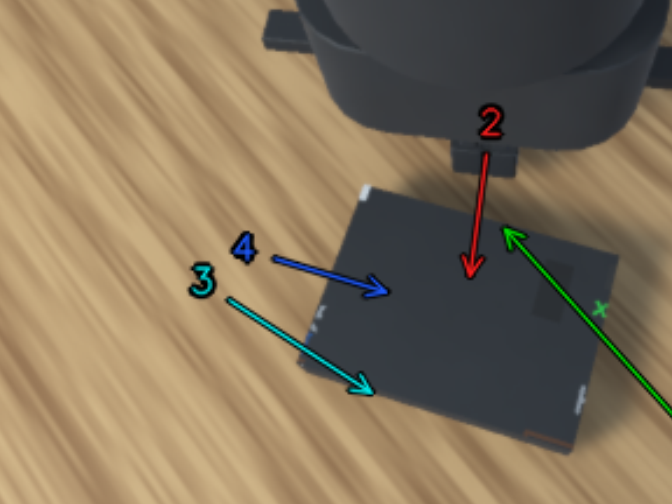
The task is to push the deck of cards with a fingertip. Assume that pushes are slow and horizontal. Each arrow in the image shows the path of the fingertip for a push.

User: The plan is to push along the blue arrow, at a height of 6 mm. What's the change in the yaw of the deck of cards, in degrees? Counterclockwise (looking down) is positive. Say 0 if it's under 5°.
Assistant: 0

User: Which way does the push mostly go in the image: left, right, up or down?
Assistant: right
